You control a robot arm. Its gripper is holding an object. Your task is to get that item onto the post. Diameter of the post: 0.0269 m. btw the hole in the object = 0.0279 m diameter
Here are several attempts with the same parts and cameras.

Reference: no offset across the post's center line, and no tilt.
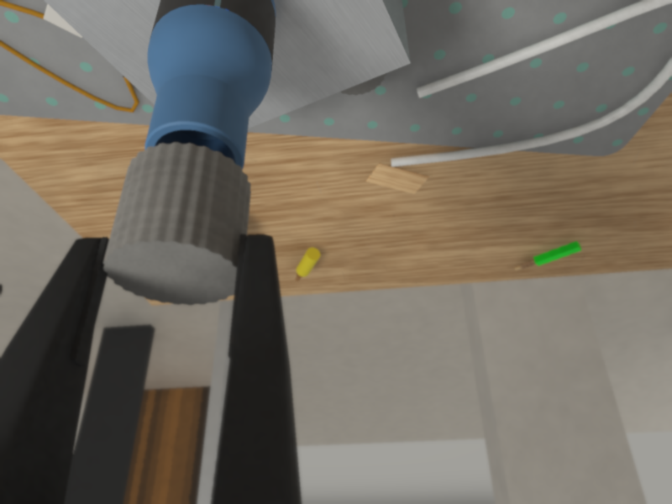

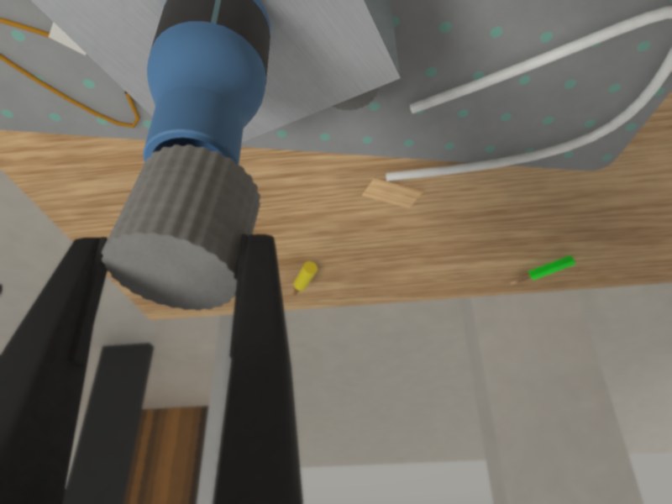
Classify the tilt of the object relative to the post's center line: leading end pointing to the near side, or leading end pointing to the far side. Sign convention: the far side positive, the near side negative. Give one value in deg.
1
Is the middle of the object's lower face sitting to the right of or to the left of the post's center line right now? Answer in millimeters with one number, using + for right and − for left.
4.1
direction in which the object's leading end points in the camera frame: [0.11, -0.79, 0.60]
